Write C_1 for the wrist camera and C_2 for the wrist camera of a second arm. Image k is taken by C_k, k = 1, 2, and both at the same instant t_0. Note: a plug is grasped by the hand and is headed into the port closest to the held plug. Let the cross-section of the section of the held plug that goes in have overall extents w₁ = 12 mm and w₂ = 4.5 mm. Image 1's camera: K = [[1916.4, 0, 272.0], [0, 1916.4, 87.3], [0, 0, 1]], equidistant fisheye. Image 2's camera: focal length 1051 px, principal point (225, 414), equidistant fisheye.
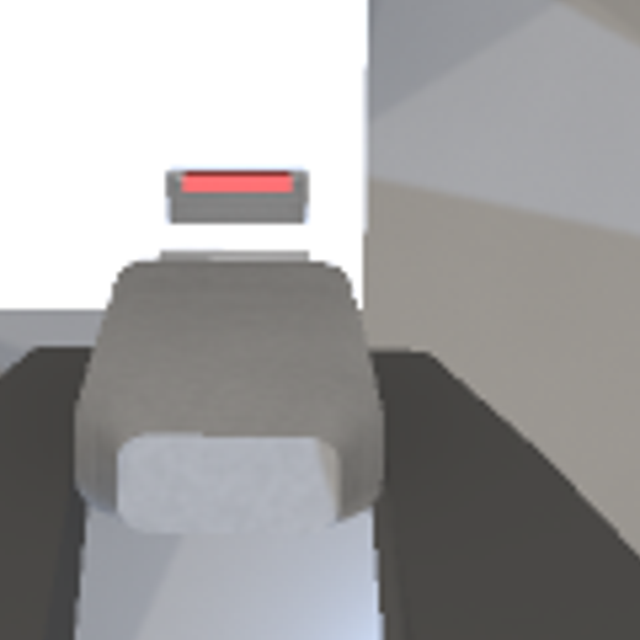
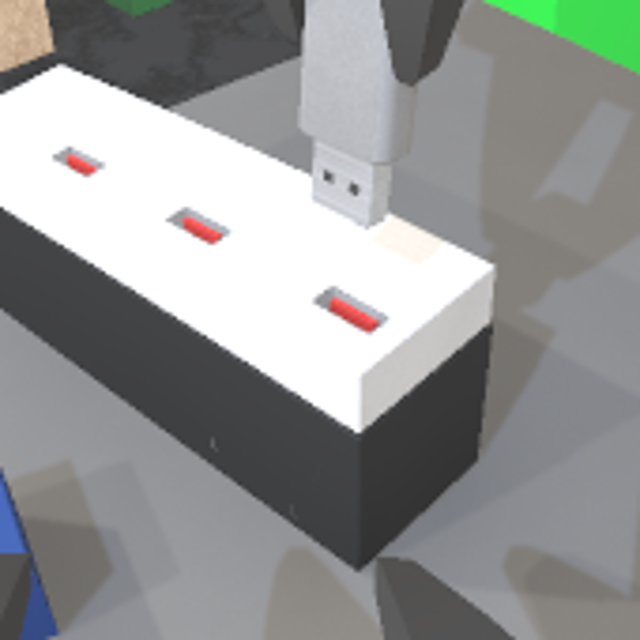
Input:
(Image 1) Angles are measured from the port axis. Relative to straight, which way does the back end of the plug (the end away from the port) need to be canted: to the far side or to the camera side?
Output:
Far side

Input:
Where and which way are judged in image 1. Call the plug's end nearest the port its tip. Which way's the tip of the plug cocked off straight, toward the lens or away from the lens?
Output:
Away

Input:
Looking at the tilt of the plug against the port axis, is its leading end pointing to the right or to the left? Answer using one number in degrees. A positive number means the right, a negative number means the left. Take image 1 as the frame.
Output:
+0.3
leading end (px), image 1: (234, 276)
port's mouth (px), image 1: (237, 196)
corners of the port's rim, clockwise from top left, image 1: (166, 169), (308, 169), (307, 223), (167, 223)
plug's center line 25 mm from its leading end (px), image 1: (231, 360)
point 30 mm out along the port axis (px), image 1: (236, 328)
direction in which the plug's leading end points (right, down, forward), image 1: [-0.01, -0.13, 0.99]
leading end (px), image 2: (347, 211)
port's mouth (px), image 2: (350, 309)
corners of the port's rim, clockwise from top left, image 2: (312, 301), (332, 286), (389, 318), (369, 334)
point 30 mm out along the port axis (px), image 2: (346, 157)
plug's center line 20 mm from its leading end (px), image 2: (357, 92)
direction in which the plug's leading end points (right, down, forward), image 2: [-0.01, 0.76, 0.64]
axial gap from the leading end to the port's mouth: 20 mm
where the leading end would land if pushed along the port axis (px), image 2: (350, 308)
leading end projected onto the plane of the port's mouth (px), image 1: (235, 194)

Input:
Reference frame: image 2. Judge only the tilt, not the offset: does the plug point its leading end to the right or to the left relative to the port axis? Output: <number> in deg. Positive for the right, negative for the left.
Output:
-5.5

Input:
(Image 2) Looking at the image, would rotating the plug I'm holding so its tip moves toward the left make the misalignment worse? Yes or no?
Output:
Yes
